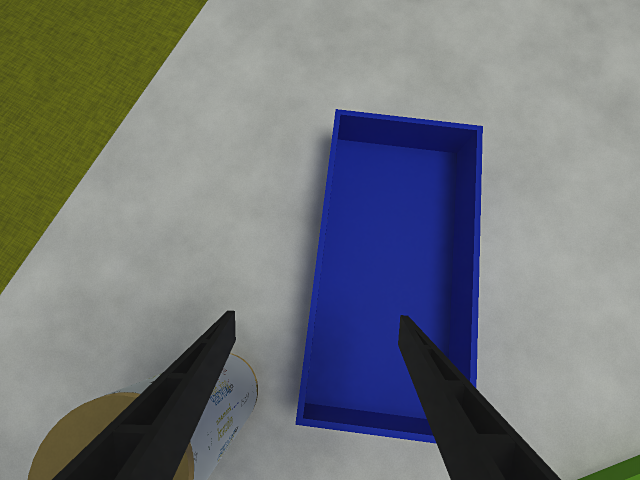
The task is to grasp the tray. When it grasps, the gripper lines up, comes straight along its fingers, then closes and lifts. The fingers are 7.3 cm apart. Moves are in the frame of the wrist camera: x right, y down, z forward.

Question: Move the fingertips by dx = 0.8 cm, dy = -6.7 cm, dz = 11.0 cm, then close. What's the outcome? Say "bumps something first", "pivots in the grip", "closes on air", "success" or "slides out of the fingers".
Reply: success
